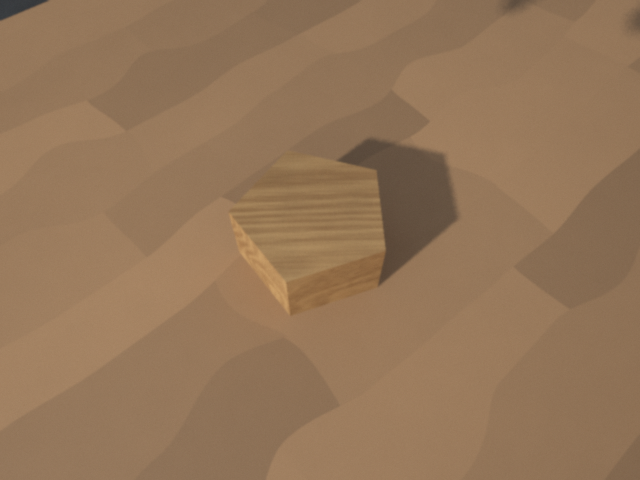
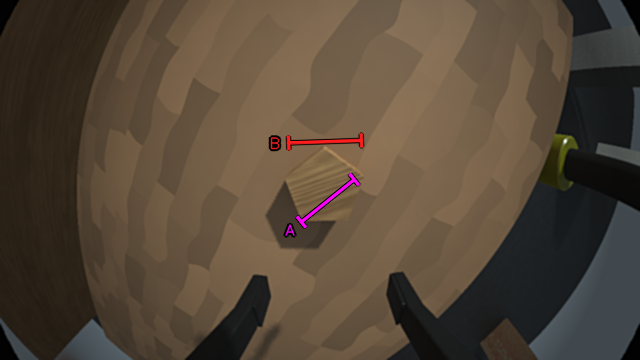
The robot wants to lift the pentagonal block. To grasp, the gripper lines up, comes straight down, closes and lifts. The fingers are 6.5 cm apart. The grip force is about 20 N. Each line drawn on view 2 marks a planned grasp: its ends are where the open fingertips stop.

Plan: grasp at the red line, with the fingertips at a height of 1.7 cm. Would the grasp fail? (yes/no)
yes
